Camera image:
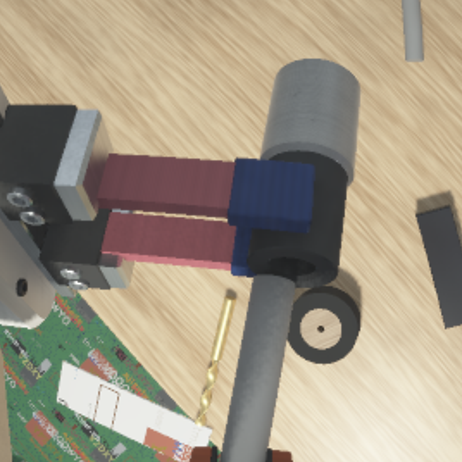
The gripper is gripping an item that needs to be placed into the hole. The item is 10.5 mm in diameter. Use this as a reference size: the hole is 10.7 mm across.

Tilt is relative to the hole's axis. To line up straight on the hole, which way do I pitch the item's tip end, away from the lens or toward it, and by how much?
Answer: Away from the lens, 7°
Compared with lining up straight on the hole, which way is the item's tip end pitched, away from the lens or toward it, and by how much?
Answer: Toward the lens, 7°
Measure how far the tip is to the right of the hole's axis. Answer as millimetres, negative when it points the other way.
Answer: -3.7
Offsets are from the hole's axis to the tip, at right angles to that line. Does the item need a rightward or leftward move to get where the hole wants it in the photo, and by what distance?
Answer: Rightward, 3.7 mm
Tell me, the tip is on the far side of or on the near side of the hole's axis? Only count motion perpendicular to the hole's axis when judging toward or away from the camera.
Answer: Far side
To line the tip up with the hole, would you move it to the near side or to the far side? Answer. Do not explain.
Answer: Near side
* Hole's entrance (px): [292, 269]
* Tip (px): [274, 281]
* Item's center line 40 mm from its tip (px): [245, 448]
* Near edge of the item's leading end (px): [275, 275]
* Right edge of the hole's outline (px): [314, 273]
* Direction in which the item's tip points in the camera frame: [0.18, -0.96, 0.22]
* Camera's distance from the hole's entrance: 13.3 cm
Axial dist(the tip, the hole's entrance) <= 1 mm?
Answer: Yes
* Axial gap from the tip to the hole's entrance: 0.9 mm
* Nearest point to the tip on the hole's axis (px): [291, 273]
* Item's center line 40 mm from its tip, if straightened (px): [246, 447]
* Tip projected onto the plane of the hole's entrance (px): [274, 278]
